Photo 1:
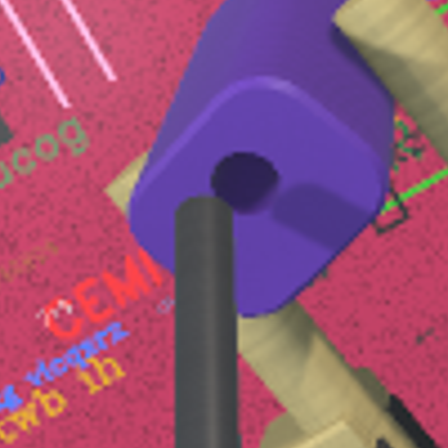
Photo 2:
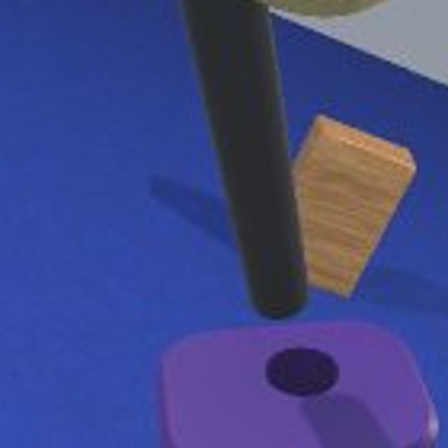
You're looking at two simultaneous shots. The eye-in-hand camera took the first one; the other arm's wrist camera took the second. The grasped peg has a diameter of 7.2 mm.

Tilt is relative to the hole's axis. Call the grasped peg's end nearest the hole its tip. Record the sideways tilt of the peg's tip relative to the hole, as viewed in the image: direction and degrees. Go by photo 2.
Right, 6°

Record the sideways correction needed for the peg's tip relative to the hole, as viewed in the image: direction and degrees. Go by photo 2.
Left, 6°

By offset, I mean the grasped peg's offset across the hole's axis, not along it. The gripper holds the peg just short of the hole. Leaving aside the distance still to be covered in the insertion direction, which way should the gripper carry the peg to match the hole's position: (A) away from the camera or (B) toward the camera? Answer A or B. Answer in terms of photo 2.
B

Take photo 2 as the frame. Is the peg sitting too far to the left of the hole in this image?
Yes

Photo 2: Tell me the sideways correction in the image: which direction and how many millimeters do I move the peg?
Right, 3.0 mm

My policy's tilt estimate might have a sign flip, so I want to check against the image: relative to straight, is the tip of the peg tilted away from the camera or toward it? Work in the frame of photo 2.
The tip is tilted away from the camera.
